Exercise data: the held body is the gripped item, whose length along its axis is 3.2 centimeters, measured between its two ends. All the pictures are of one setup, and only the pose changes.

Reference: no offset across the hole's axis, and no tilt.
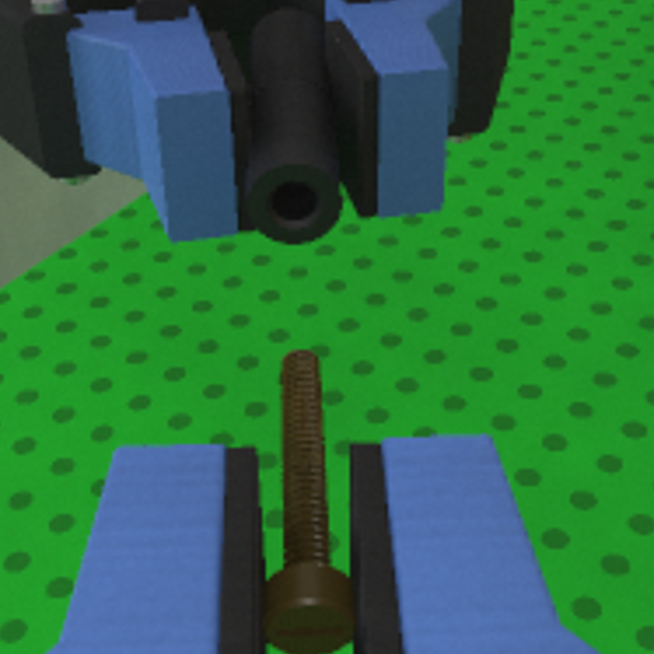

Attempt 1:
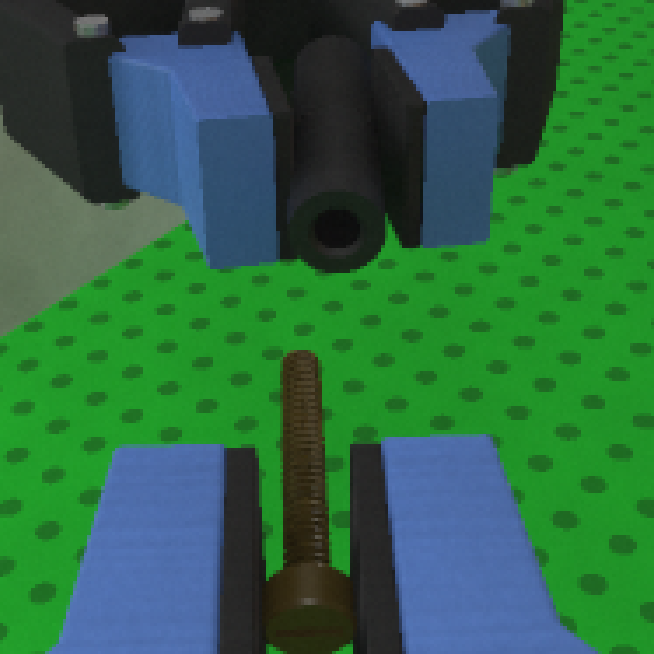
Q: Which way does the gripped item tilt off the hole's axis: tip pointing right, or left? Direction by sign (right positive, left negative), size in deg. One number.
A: -2

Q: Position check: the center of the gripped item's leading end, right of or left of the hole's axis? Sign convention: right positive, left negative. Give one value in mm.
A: -4
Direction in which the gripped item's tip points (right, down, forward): [-0.03, -0.66, 0.76]

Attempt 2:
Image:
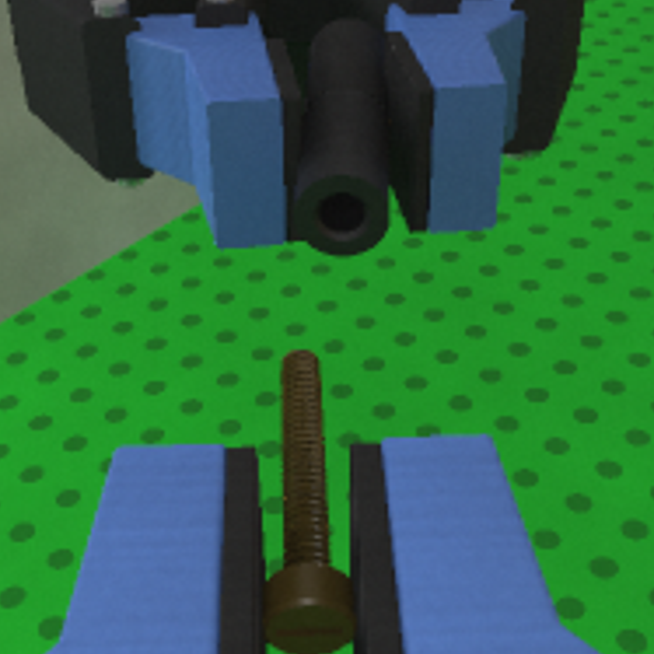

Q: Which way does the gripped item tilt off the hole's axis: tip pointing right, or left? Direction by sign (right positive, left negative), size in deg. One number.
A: -4

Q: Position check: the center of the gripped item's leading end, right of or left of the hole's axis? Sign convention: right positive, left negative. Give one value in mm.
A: -4
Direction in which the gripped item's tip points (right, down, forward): [-0.03, -0.66, 0.76]

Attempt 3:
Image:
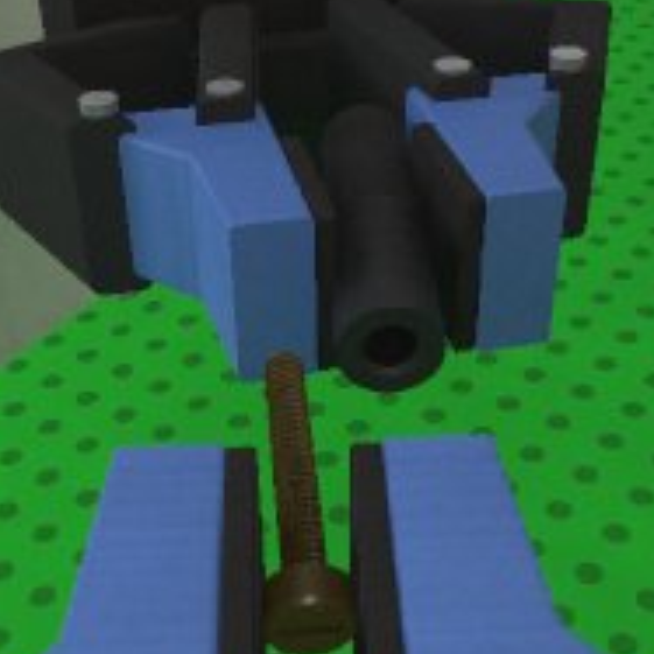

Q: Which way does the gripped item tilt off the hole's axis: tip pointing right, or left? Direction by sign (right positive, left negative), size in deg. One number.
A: -3

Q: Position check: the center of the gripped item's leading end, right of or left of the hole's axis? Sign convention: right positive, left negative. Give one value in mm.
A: -11
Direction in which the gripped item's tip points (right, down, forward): [-0.08, -0.64, 0.76]

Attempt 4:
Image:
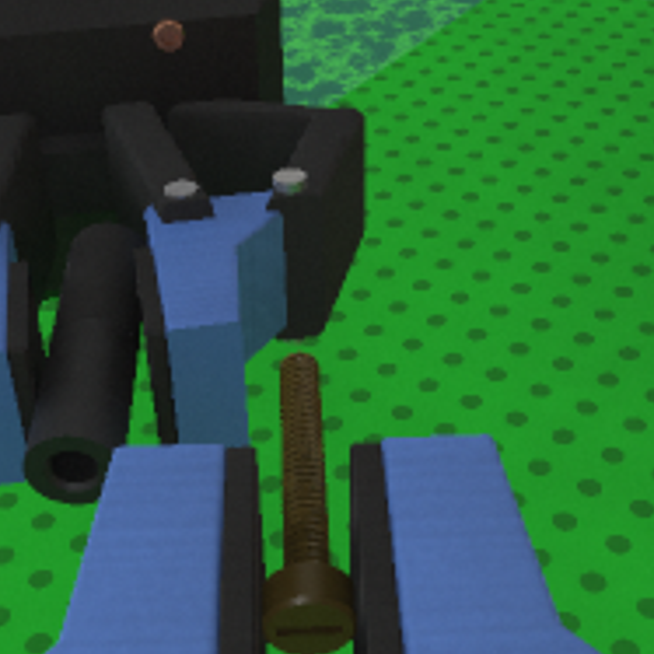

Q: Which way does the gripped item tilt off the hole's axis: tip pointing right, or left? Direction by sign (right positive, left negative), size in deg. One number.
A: 0

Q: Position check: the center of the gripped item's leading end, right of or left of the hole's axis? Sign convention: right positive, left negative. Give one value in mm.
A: 23
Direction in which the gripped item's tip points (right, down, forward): [-0.03, -0.64, 0.77]
